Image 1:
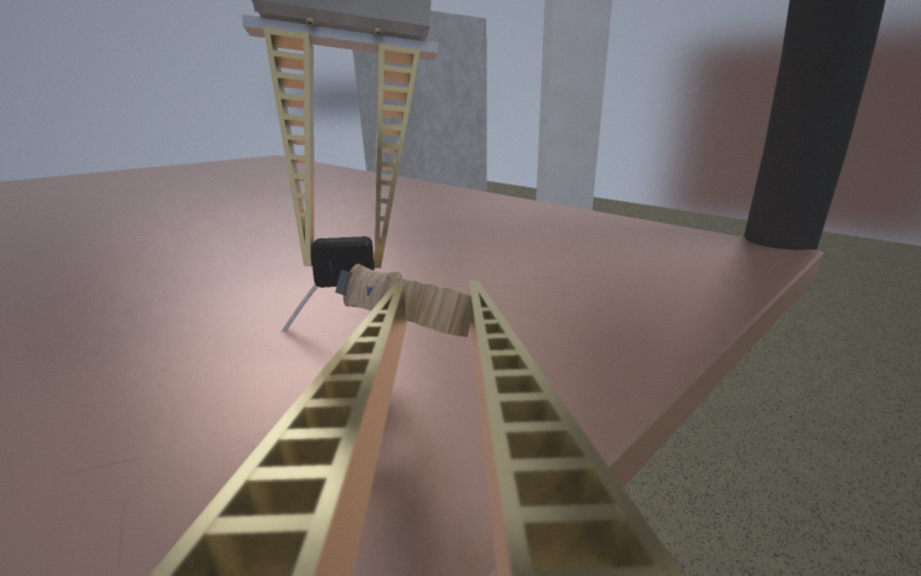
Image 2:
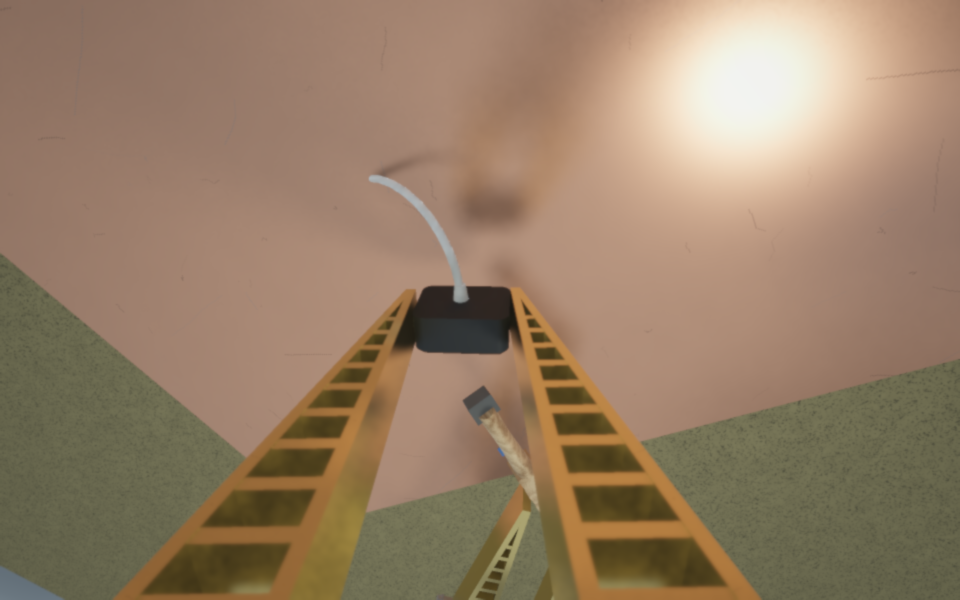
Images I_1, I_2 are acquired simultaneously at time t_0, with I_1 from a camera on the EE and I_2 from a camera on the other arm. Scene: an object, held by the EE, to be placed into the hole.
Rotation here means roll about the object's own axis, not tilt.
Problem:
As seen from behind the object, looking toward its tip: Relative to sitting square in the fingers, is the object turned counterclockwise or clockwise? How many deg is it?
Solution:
clockwise, 22 degrees

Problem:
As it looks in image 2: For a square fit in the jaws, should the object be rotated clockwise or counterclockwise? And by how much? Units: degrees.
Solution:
clockwise, 22 degrees

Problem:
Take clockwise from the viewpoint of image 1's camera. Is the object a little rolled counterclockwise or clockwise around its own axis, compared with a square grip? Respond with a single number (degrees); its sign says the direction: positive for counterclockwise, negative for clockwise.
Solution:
-22
